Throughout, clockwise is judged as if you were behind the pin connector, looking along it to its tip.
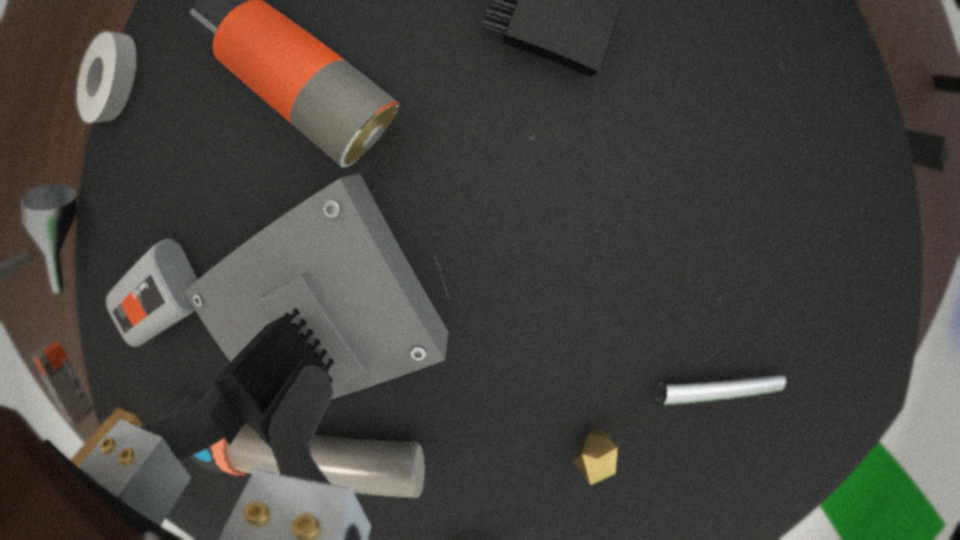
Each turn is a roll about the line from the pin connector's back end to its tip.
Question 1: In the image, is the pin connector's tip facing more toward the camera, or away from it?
Away

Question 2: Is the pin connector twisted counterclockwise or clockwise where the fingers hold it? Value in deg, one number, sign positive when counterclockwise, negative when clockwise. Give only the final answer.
24

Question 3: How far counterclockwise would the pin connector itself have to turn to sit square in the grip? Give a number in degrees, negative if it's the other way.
-24
